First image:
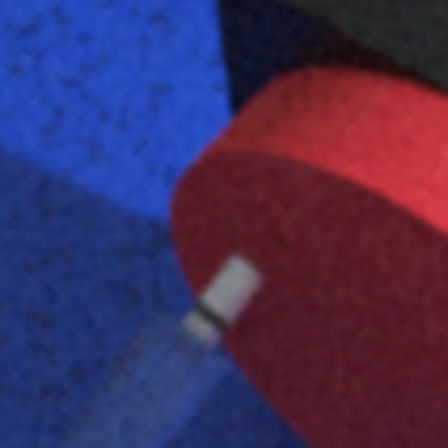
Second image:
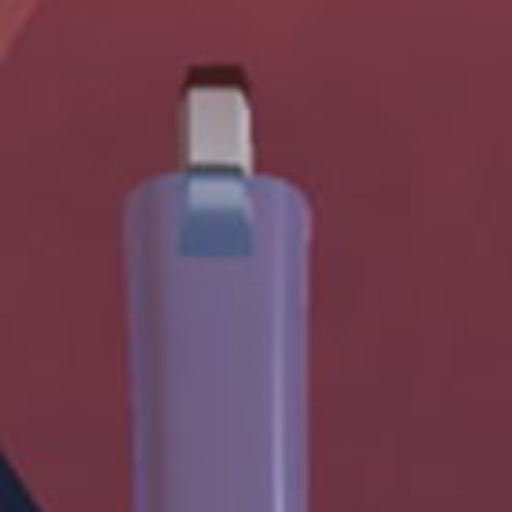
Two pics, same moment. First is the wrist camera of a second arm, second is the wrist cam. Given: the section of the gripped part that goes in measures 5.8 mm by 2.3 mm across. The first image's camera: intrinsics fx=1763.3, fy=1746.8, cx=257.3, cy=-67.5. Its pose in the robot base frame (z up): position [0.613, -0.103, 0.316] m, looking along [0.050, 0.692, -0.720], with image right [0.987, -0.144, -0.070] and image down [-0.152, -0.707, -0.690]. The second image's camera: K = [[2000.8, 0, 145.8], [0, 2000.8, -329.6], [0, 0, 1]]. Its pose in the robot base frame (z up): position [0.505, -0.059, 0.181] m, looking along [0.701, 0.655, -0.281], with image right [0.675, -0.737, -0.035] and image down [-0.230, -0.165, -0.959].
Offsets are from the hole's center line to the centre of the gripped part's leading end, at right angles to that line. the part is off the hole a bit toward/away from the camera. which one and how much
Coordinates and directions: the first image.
toward, 2 mm
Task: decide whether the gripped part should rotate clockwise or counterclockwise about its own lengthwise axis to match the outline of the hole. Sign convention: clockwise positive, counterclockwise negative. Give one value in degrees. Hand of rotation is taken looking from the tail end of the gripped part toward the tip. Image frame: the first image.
-3
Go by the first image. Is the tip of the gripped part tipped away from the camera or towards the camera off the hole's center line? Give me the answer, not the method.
towards
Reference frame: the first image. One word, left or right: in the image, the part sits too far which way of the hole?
left
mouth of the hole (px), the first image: [279, 241]
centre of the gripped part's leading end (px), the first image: [246, 265]
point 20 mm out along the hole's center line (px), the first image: [192, 337]
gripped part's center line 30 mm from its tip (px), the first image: [116, 436]
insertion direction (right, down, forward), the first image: [0.62, -0.59, 0.51]
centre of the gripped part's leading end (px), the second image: [213, 98]
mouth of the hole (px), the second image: [215, 80]
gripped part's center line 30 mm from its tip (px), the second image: [219, 410]
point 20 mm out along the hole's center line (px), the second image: [227, 204]
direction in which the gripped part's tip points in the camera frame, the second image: [0.02, -0.55, 0.84]
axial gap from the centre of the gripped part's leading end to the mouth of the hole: 7 mm
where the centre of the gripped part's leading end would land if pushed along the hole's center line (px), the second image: [210, 59]
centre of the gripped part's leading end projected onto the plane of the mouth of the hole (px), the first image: [276, 231]
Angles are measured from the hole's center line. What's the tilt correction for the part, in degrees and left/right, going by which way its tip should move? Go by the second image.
3° left
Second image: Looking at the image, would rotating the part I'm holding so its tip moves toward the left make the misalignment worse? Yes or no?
No
